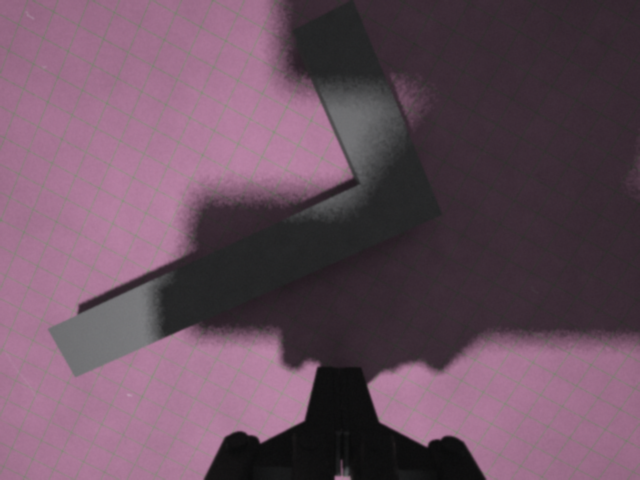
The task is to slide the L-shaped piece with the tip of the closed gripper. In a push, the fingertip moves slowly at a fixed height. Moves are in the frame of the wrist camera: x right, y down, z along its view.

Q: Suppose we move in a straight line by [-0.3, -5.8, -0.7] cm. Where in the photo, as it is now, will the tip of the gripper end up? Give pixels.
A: [329, 195]

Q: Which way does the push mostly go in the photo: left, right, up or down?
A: up

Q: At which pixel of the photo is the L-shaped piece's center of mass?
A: [270, 227]

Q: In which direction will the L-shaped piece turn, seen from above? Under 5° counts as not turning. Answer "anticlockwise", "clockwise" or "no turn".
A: anticlockwise
